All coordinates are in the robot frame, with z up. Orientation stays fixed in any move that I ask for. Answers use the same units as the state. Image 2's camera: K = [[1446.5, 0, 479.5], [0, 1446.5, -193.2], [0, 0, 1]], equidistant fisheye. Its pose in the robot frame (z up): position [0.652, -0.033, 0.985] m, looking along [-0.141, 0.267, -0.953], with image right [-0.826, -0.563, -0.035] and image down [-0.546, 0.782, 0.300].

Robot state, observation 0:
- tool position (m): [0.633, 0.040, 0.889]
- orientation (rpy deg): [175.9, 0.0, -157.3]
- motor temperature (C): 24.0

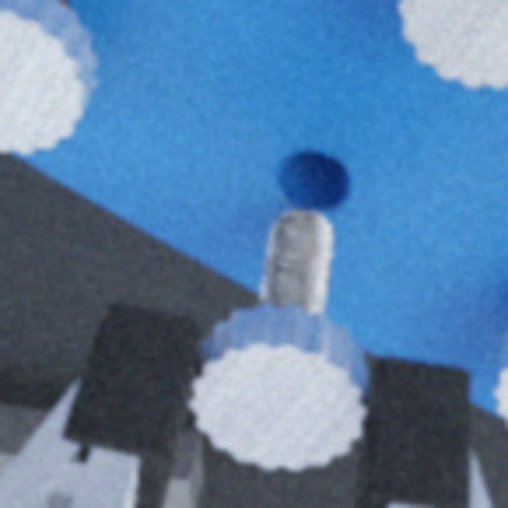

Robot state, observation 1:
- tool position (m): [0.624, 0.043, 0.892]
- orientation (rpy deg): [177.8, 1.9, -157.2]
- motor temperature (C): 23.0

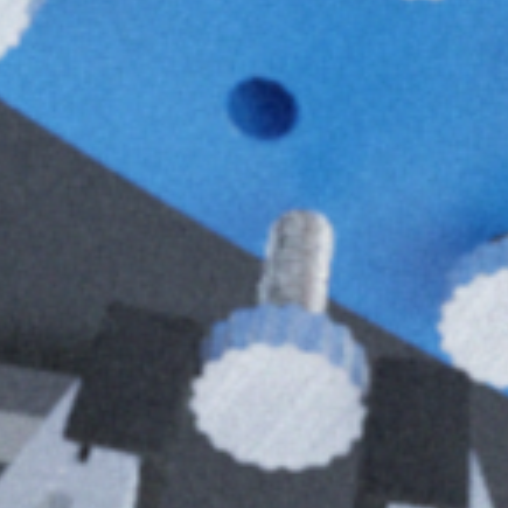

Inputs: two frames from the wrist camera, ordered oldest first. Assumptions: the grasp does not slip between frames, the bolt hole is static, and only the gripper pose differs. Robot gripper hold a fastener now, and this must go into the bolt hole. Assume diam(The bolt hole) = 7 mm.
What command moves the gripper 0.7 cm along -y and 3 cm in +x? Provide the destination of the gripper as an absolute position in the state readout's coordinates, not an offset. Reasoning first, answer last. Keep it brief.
Now at [0.624, 0.043, 0.892]
Move by [0.030, -0.007, 0.000]
x: 0.624 + 0.030 = 0.654
y: 0.043 - 0.007 = 0.036
z: 0.892 + 0.000 = 0.892
Final answer: [0.654, 0.036, 0.892]
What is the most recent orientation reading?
[177.8, 1.9, -157.2]
